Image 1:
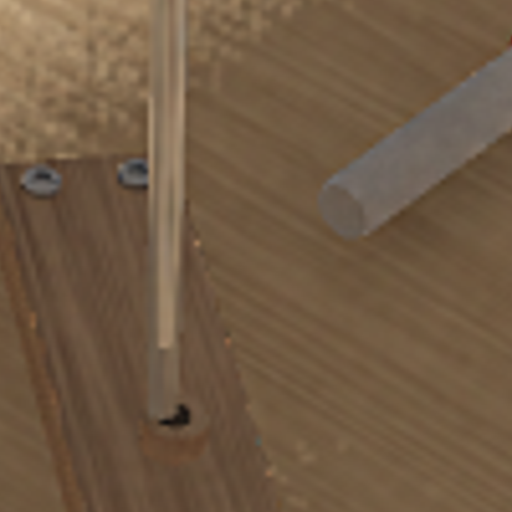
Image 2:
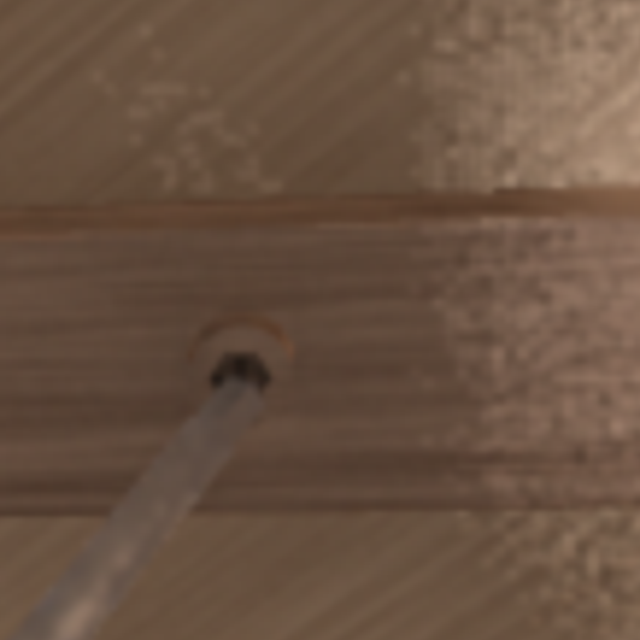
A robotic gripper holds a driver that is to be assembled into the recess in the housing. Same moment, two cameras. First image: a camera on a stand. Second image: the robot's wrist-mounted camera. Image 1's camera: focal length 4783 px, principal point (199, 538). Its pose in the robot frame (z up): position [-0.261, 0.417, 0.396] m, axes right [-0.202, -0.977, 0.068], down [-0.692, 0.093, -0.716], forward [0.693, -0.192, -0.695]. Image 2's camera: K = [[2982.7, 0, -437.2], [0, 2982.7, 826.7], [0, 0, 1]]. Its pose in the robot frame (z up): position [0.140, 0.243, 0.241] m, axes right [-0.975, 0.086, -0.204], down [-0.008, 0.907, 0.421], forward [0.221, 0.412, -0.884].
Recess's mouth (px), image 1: (175, 415)
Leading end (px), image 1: (161, 412)
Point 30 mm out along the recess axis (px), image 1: (192, 221)
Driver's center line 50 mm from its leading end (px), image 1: (168, 27)
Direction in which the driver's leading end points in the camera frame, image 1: [-0.02, 0.85, 0.52]
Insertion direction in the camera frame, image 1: [-0.07, 0.72, 0.69]
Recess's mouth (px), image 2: (240, 377)
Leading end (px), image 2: (238, 400)
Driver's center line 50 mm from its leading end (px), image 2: (55, 632)
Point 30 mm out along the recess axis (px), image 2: (238, 504)
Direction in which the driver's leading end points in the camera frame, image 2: [0.42, -0.41, 0.81]
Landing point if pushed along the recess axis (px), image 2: (238, 398)
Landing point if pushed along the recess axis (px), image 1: (161, 416)
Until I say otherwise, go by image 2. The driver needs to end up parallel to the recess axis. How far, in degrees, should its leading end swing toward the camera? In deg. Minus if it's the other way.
0
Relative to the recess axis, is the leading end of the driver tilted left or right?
Right
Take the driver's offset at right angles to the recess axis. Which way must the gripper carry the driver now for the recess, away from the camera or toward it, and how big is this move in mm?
Toward the camera, 1.7 mm.
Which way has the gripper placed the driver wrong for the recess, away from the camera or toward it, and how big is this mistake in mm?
Away from the camera, 1.7 mm.
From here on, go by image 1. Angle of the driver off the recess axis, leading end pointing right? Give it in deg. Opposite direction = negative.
3
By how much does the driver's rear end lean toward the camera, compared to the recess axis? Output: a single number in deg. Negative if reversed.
-12
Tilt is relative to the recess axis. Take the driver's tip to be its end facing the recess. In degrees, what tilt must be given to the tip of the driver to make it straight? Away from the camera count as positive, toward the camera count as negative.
+12°
